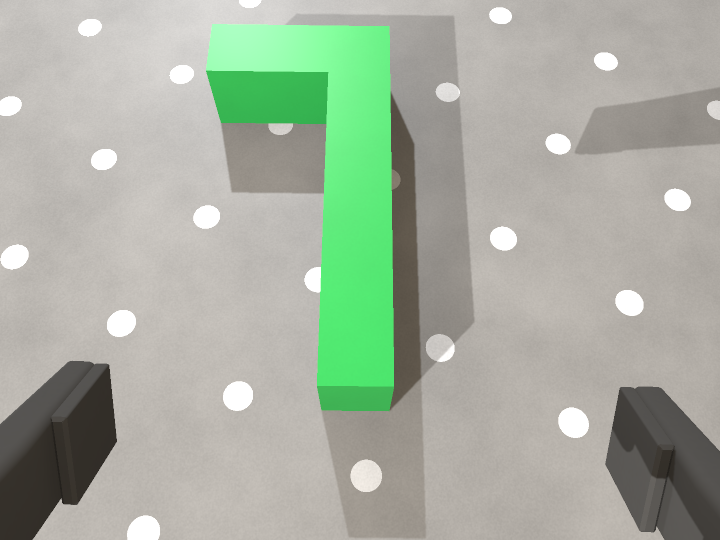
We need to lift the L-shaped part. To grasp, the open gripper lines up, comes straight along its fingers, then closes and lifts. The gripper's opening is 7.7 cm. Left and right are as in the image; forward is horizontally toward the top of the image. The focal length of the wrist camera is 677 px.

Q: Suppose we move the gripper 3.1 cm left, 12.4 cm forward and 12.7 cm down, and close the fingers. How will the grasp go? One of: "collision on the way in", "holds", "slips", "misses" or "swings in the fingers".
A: collision on the way in

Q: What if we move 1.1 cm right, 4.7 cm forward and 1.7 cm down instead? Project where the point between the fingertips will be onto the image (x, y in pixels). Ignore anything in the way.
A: [412, 206]

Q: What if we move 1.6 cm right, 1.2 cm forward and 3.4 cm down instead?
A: [437, 395]

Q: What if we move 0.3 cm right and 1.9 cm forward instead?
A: [378, 301]
